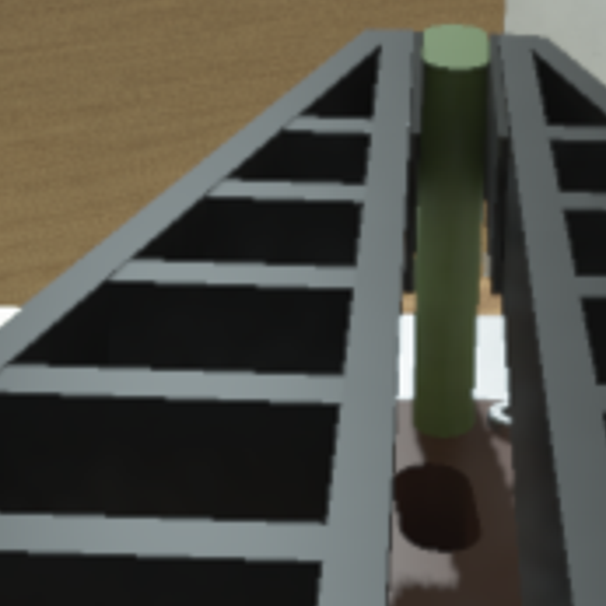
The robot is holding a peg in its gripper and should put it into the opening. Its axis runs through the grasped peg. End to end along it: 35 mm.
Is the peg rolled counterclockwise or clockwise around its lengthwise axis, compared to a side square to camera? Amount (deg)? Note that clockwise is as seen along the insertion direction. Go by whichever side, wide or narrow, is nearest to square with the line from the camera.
counterclockwise, 1°
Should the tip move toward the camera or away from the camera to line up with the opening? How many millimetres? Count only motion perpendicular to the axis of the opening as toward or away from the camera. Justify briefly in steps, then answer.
Tip at (442, 402), opening at (436, 506)
Gap along the axis ≈ 0.3 mm
Pushed straight in, it lands at (442, 404)
Its miss has a component of 101.0 px away from the camera
Scale that way ≈ 5.79 px/mm
Offset = 101.0 / 5.79 = 17.4 mm
=> toward, 17.4 mm
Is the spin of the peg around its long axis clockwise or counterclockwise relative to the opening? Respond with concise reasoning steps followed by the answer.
Across its tip, its midline runs from (411, 401) to (473, 403)
Matched to the opening, that would run from (411, 402) to (473, 401)
So it's rolled about 6° clockwise
=> clockwise
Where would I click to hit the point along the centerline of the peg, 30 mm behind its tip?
(453, 101)
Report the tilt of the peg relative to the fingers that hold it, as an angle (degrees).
90°
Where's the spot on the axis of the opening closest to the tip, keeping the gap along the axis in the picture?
(436, 503)
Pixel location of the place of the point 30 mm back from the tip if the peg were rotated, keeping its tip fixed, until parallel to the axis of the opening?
(465, 101)
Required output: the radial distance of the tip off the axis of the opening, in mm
17.4 mm
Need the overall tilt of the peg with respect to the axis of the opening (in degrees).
2°
